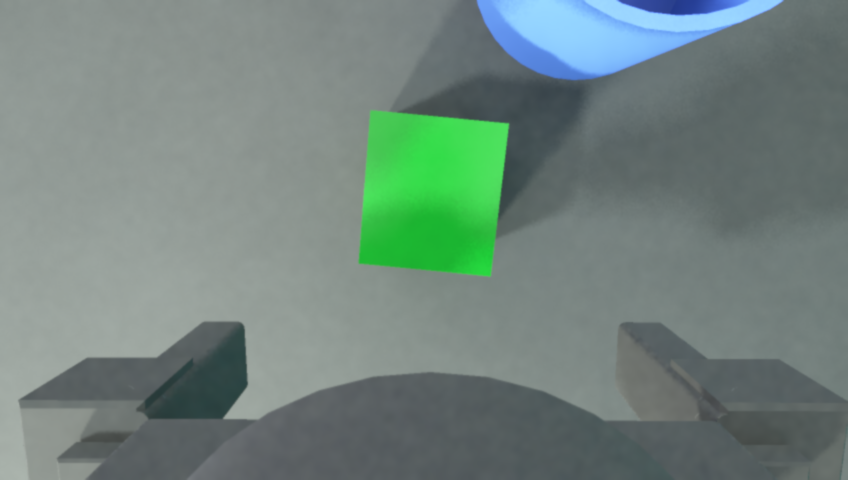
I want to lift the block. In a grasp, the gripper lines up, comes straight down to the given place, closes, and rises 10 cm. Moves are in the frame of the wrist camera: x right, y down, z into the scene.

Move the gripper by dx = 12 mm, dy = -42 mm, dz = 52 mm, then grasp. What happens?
It's held firmly, and lifts cleanly.

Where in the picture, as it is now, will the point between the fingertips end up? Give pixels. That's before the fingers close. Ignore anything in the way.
(464, 204)

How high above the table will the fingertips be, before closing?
32 mm

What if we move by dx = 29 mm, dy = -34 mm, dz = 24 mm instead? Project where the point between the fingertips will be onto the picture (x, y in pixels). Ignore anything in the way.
(525, 226)

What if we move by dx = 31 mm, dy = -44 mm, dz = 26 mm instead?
(532, 194)

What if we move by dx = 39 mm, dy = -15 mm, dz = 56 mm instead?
(539, 282)

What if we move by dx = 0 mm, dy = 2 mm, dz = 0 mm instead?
(430, 363)

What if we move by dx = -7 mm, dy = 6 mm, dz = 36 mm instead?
(407, 352)

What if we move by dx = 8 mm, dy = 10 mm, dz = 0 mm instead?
(461, 396)

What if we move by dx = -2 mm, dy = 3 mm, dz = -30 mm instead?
(422, 402)
